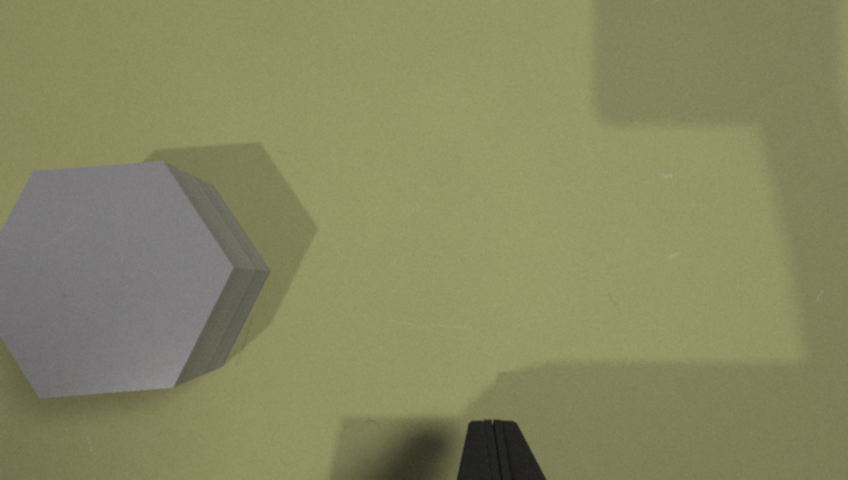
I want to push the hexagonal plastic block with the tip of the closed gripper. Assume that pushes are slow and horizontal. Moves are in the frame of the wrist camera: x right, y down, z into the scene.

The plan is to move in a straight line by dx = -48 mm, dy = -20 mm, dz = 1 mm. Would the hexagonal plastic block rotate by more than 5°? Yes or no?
No

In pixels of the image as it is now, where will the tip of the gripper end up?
(195, 307)

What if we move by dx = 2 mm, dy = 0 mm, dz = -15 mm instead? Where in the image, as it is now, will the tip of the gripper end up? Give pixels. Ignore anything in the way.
(517, 466)
